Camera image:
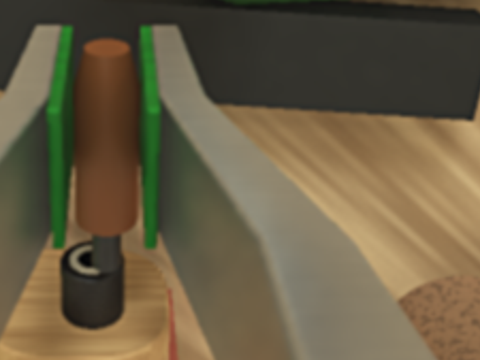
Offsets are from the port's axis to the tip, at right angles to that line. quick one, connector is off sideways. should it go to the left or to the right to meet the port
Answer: to the left

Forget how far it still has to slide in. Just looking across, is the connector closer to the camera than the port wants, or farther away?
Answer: closer

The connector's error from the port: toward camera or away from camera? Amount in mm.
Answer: Toward camera, 8 mm.
